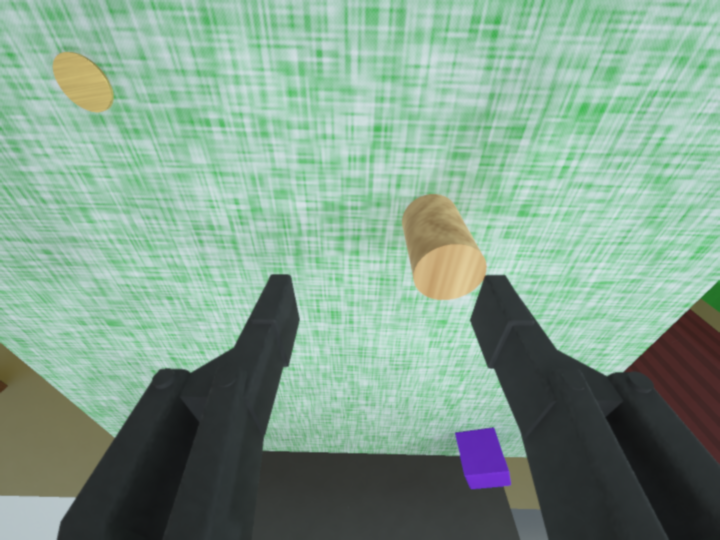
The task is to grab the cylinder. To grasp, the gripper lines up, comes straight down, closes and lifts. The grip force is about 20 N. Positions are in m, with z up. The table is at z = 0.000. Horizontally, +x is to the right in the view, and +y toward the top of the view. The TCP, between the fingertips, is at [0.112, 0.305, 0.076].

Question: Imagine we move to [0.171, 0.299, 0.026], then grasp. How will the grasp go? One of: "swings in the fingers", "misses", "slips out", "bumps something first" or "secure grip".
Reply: bumps something first

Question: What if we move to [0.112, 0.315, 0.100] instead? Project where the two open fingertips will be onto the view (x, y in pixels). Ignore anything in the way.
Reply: [276, 329] and [511, 330]

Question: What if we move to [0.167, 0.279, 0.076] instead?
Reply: [434, 344] and [591, 345]

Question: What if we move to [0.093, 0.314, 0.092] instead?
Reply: [223, 313] and [438, 314]

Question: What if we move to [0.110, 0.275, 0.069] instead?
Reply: [305, 335] and [451, 336]
